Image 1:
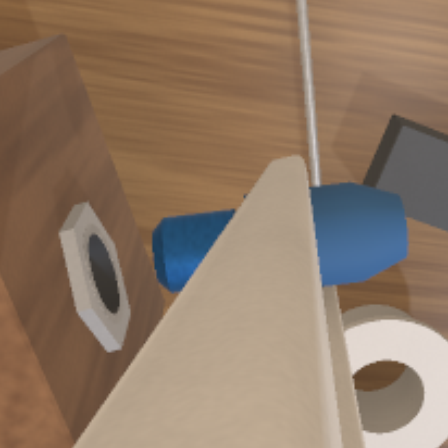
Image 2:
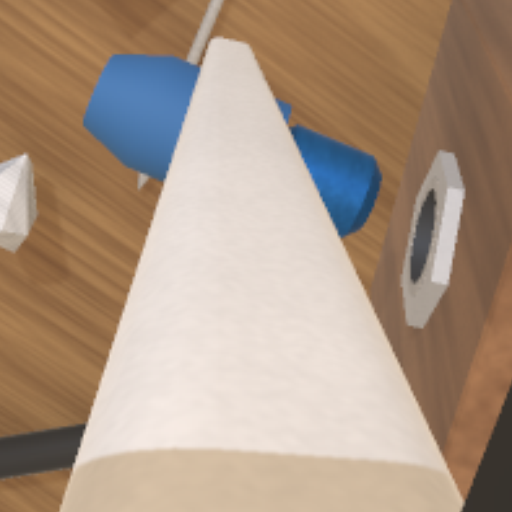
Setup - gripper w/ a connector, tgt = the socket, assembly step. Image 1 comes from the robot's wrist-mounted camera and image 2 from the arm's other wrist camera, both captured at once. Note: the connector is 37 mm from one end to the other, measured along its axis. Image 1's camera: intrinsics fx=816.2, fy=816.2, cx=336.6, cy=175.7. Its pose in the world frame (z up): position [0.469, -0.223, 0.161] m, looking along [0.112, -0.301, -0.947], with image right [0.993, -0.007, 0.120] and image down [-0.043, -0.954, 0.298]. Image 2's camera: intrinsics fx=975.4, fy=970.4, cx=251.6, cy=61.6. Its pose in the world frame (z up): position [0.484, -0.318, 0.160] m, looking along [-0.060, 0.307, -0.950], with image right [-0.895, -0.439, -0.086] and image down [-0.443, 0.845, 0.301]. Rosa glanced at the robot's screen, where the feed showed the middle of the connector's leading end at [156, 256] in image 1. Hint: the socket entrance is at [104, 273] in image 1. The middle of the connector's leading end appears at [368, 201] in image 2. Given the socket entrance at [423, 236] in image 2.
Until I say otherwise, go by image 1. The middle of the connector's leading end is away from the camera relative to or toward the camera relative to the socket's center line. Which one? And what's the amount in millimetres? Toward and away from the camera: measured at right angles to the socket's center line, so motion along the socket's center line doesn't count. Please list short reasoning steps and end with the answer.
Image 1: tip at [156, 256], socket at [104, 273]
Image 2: tip at [368, 201], socket at [423, 236]
Let g be the gap along the axis, d the offset away from image 1's camera, and s the offset downward in image 1
s ≈ -0.2 mm
In image 1 it looks 7.9 mm out along the axis: 0.97 g + 0.26 d = 7.9
In image 2 it looks -2.7 mm across the axis (down is positive): -0.73 d - 0.69 s = -2.7
Solving: g = 7.1 mm, d = 3.9 mm
Answer: away, 3.9 mm
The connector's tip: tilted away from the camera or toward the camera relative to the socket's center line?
toward
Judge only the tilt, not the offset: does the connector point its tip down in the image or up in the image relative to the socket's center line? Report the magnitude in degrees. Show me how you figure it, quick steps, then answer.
Tip at [156, 256]
30 mm back along its center line: [353, 231]
If it were straight, that would be at [348, 200]
The difference has a component of 31.7 px down in the image
At about 6.56 px/mm, that's 31.7 / 6.56 = 4.8 mm
Its tail end leans asin(4.8 / 30) = 9° that way, so its tip points up in the image
Answer: up, 9°
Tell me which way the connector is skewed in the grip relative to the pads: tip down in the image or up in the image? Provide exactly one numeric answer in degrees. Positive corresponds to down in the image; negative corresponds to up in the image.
-8
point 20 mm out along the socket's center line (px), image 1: [237, 234]
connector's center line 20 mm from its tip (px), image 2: [225, 142]
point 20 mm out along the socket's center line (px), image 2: [266, 200]
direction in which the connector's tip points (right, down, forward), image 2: [0.92, 0.39, 0.02]
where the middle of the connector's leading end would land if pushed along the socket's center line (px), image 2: [423, 213]
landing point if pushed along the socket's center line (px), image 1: [110, 270]
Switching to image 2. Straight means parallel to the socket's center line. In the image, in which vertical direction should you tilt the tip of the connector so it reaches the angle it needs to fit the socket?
Up
